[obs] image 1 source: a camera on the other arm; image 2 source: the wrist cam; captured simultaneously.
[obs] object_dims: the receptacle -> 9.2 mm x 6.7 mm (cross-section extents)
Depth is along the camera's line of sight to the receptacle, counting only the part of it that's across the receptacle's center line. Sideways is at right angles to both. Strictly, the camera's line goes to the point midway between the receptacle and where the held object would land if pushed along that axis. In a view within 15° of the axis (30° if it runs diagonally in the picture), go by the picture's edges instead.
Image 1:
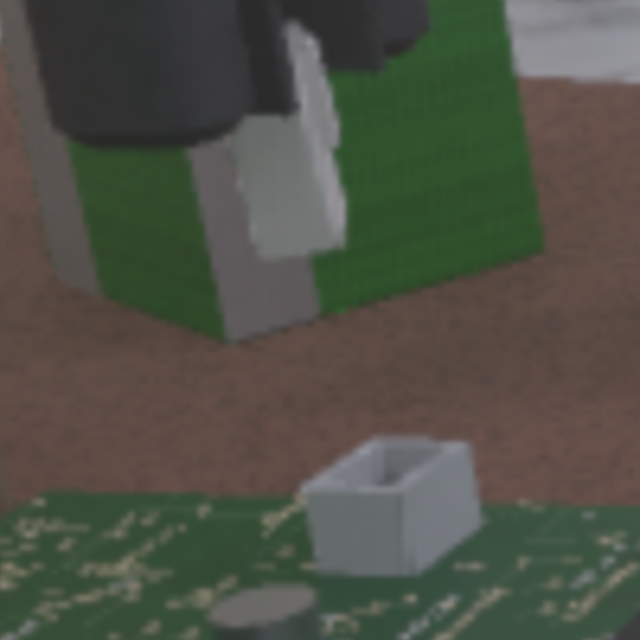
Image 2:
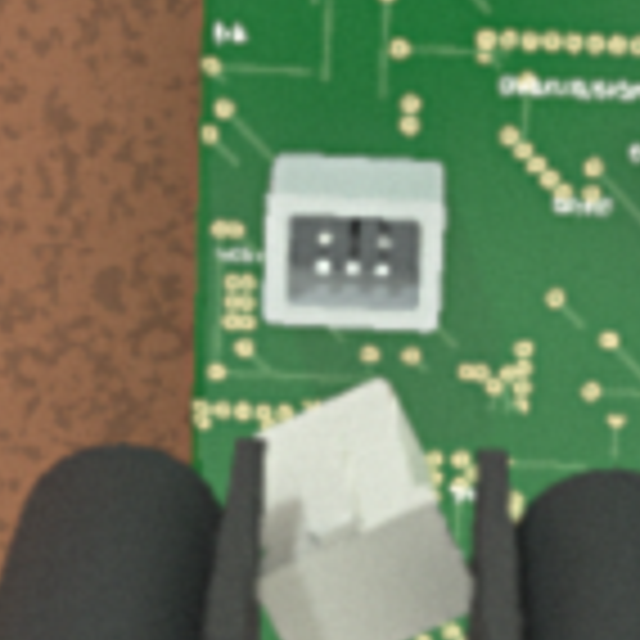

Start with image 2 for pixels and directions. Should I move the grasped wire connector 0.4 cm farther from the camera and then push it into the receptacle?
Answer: No. That move goes the wrong way. Tilt the grasped wire connector's rear end 7 degrees left, pivoting on its tip. Roll it 27 degrees clockwise, as seen from its rear end. Shift the grasped wire connector 0.4 cm closer to the camera. Then guide it straight in.

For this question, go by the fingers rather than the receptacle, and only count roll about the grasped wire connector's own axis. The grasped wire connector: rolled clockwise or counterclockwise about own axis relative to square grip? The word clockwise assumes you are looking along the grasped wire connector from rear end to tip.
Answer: Counterclockwise

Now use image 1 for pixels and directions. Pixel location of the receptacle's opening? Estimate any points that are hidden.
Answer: [386, 464]

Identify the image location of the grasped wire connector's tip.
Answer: [304, 235]

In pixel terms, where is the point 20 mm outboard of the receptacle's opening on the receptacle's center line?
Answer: [345, 252]

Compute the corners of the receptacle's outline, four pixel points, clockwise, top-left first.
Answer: [320, 484], [379, 444], [450, 446], [393, 486]

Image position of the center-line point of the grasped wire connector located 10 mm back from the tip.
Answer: [274, 130]

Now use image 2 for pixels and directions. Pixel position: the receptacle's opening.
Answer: [353, 262]

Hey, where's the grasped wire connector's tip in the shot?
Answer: [337, 449]

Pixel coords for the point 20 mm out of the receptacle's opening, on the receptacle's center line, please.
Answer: [343, 385]

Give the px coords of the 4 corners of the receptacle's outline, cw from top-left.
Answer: [286, 212], [423, 219], [419, 312], [283, 305]

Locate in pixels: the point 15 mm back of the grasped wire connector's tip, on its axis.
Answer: [363, 570]

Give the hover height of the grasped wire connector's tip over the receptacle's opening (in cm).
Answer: 2.1 cm

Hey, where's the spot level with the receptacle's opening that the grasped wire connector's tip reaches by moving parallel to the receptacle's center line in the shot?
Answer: [348, 312]

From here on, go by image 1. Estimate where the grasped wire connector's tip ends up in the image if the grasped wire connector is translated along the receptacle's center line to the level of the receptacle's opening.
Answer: [348, 463]
